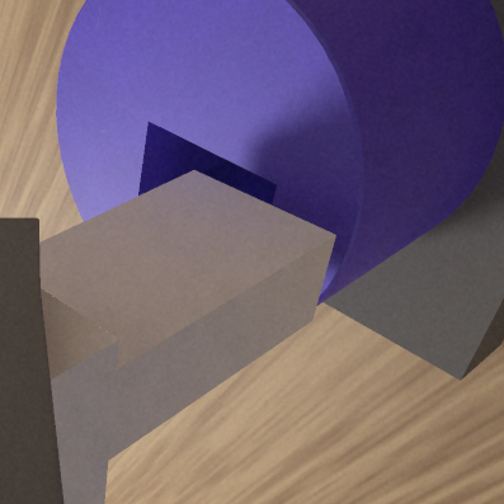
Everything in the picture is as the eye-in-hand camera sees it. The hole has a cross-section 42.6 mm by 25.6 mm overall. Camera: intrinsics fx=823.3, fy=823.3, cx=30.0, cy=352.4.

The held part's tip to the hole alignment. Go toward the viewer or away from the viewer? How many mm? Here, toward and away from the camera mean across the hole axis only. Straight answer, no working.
15.9 mm away
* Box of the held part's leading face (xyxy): [182, 169, 336, 320]
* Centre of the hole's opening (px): [200, 194]
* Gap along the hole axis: 8.4 mm
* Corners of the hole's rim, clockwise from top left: [148, 121], [277, 184], [254, 270], [137, 202]
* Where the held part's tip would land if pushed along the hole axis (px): [272, 232]

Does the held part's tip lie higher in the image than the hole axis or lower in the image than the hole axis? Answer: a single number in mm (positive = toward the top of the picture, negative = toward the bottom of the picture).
-17.3
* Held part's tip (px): [252, 243]
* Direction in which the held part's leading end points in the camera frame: [0.75, -0.42, 0.50]

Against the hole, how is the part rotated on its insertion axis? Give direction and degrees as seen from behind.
Anticlockwise 3°

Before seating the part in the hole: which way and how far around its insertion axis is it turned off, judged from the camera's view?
counterclockwise 3°
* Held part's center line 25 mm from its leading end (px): [185, 281]
